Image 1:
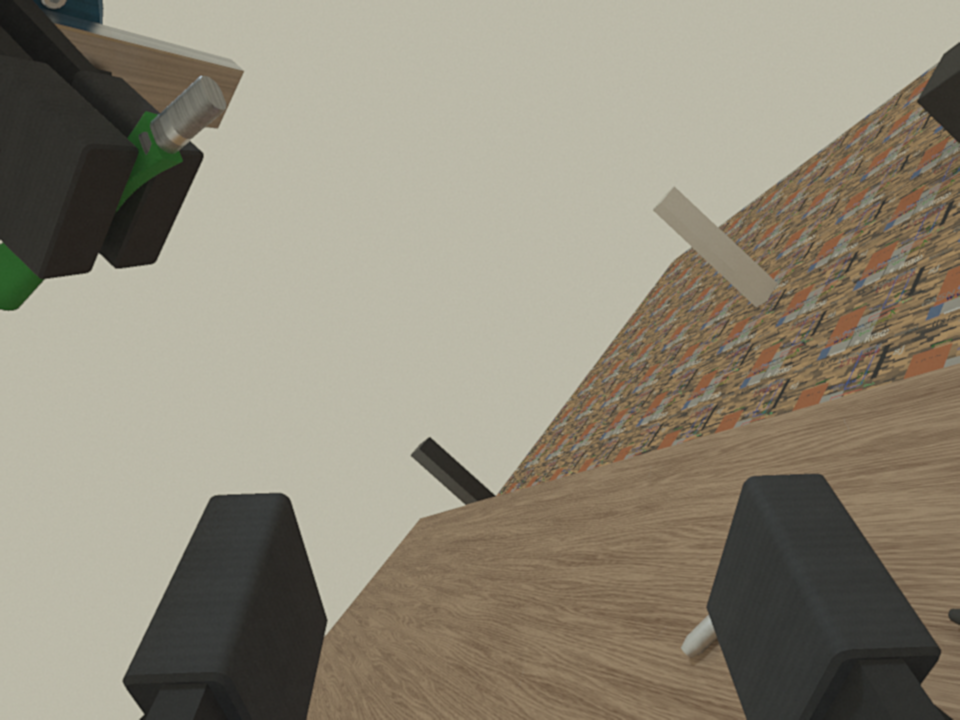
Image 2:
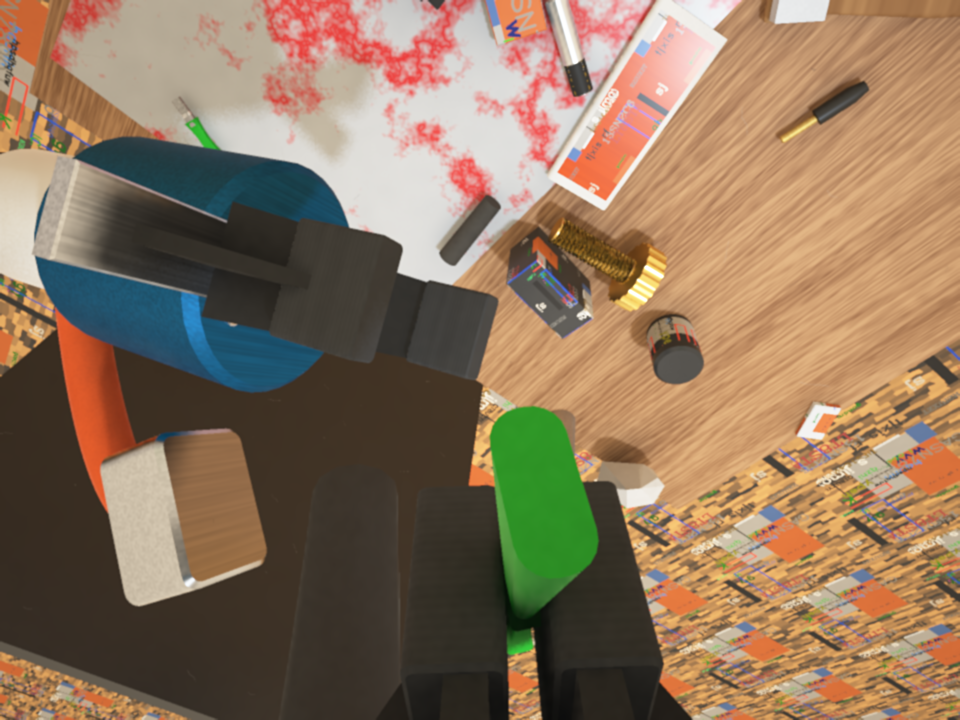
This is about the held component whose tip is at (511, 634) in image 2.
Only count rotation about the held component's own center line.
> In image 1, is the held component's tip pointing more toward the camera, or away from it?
toward
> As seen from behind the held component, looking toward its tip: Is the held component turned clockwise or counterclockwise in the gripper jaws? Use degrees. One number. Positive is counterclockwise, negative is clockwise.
+10
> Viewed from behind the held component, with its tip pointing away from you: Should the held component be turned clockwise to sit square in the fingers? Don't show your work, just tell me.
yes
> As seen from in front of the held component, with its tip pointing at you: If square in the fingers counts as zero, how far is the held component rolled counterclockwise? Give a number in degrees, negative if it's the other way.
-10
